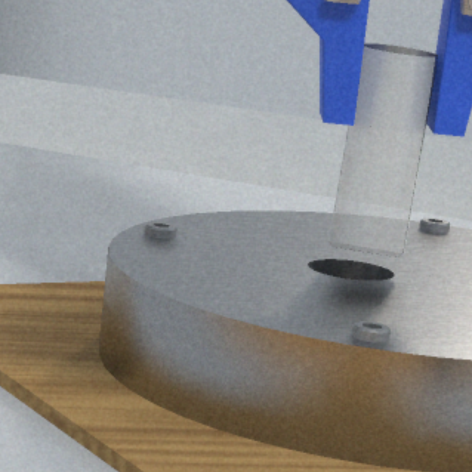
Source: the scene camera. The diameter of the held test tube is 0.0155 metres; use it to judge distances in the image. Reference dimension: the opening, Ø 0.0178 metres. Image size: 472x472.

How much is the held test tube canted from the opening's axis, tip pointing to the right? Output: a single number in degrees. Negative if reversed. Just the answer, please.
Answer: -2
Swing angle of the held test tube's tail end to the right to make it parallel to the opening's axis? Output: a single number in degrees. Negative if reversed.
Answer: -2
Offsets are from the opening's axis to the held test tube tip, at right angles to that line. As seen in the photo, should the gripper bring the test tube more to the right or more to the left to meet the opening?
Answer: It should bring it more to the left.
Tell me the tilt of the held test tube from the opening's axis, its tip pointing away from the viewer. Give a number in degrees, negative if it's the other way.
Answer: -12
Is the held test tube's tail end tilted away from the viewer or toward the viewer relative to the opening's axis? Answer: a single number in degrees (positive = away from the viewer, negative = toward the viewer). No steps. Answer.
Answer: +12
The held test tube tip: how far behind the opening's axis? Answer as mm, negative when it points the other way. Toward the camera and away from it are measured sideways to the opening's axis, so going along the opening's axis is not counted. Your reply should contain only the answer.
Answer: -1.2
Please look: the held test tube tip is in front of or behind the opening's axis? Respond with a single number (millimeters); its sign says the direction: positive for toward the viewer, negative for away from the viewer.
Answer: +1.2
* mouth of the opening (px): (351, 269)
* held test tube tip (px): (365, 252)
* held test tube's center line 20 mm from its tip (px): (382, 154)
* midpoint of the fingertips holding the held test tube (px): (390, 124)
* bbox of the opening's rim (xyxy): [307, 259, 394, 280]
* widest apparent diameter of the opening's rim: 87 px
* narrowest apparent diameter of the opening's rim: 19 px
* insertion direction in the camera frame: [-0.09, 0.96, 0.26]
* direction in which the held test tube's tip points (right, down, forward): [-0.16, 0.98, 0.07]
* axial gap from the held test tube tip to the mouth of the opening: 4.3 mm
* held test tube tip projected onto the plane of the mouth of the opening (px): (362, 272)
